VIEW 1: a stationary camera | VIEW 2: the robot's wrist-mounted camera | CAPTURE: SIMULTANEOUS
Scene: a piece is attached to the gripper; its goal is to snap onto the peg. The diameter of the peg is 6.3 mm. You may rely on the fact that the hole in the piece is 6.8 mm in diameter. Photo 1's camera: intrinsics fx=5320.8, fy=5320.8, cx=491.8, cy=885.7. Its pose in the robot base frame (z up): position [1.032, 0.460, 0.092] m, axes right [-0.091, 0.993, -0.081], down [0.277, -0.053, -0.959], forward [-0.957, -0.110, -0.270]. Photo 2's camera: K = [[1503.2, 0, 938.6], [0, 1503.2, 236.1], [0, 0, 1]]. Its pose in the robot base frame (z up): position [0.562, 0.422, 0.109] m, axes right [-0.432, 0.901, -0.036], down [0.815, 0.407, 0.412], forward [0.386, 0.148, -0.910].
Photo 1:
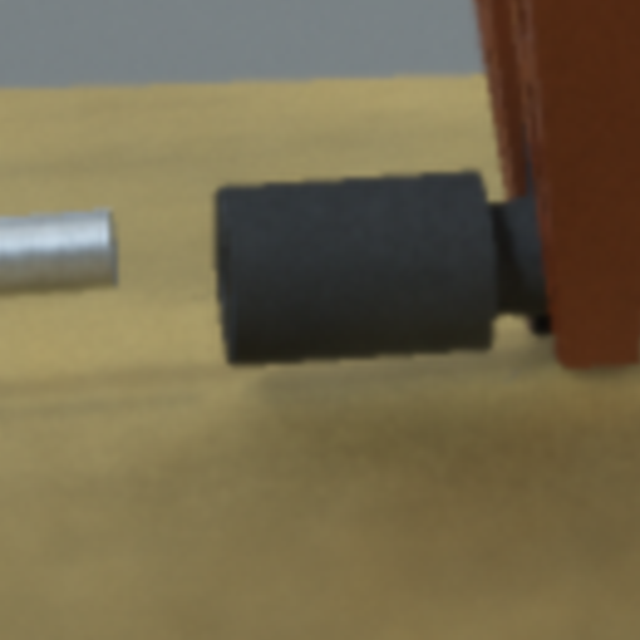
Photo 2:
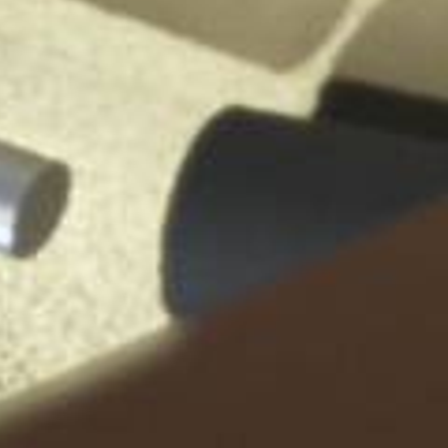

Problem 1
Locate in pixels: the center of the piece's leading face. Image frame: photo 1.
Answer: (222, 277)
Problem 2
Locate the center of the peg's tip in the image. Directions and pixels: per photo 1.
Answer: (113, 249)
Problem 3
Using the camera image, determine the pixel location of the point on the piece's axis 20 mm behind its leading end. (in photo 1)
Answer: (471, 261)
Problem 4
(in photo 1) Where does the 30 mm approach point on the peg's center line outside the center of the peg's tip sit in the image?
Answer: (491, 219)
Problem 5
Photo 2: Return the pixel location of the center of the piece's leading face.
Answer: (210, 218)
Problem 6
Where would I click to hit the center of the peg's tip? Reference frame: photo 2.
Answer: (42, 211)
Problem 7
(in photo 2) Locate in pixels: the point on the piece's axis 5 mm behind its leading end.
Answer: (294, 234)
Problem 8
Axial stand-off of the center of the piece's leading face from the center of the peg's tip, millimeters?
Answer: 8.3 mm
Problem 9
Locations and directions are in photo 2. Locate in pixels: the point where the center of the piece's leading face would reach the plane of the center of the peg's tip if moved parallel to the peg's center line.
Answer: (75, 170)
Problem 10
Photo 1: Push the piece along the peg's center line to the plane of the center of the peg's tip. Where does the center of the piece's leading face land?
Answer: (119, 285)
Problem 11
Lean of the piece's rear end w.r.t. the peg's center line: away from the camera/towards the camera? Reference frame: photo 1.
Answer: away
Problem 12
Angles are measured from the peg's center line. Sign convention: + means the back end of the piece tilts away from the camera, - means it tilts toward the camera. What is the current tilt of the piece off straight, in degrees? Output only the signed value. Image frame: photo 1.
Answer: +9
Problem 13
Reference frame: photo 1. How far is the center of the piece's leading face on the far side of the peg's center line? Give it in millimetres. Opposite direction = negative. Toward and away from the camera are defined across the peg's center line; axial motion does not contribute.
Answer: 1.9
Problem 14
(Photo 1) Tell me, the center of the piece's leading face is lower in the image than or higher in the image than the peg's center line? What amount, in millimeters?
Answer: lower, 2.9 mm
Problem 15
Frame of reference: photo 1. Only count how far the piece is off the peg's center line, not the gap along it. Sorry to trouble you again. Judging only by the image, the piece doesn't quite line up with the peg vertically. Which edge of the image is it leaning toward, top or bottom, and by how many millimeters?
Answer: Bottom, 2.9 mm
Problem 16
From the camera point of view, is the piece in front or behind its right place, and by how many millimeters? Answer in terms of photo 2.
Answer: Behind, 1.9 mm
